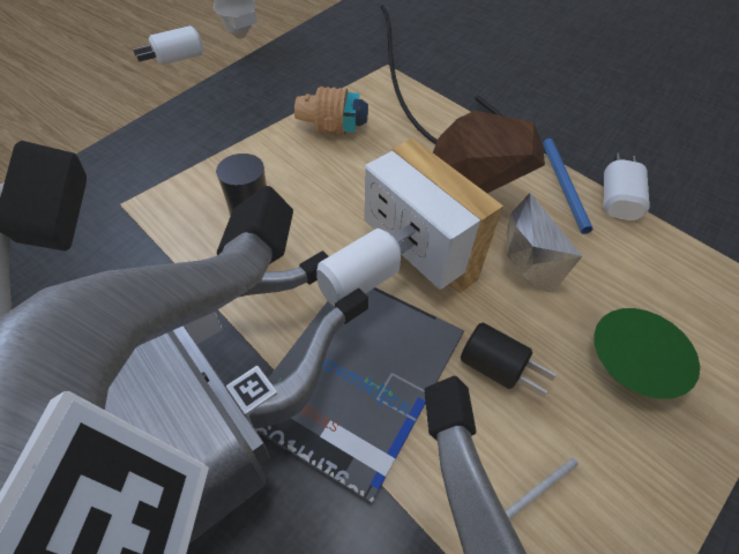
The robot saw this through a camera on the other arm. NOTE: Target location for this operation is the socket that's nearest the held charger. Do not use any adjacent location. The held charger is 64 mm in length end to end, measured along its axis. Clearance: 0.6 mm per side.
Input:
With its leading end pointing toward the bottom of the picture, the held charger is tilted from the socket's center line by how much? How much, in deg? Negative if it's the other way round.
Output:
0.0
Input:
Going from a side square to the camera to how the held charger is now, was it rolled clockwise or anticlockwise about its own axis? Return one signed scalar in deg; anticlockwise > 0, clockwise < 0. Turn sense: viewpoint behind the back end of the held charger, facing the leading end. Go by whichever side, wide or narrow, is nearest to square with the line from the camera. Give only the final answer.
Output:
30.9
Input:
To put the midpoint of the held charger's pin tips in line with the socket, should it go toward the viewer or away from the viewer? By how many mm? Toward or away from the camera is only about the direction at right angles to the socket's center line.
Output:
0.0 mm
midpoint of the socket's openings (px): (414, 234)
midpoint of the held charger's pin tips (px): (412, 235)
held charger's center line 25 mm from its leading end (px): (380, 254)
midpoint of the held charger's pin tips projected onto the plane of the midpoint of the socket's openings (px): (414, 234)
